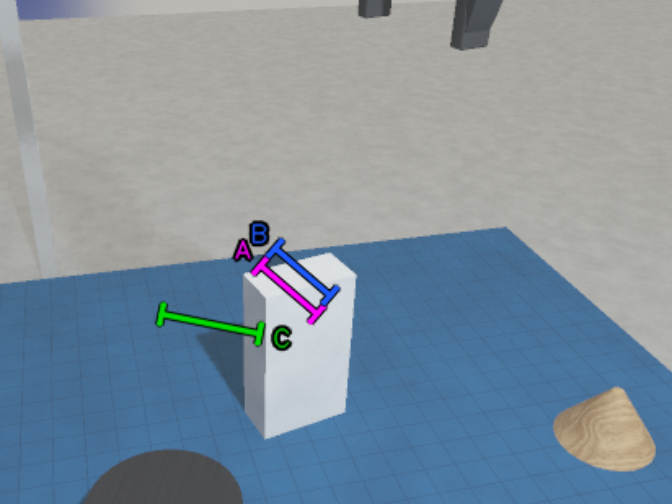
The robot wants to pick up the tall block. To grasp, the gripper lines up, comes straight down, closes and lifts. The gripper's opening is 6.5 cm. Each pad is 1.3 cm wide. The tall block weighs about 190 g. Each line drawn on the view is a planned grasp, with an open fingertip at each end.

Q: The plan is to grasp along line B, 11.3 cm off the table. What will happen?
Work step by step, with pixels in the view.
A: Open fingertips: (275, 248) and (330, 295)
Way in: clear.
Between the pads: nothing. They close 0.3 cm short of it.
Answer: The fingers miss it, and close on air.
